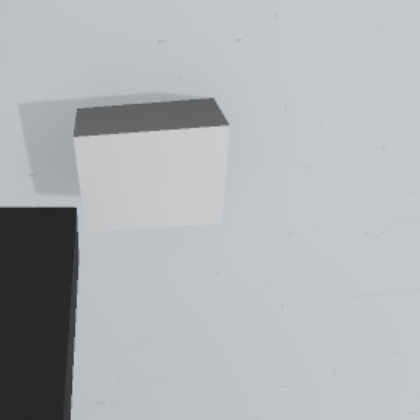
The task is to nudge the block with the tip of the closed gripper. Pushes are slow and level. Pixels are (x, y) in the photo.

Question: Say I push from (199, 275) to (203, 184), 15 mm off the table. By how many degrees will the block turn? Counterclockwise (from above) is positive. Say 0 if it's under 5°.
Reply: 29
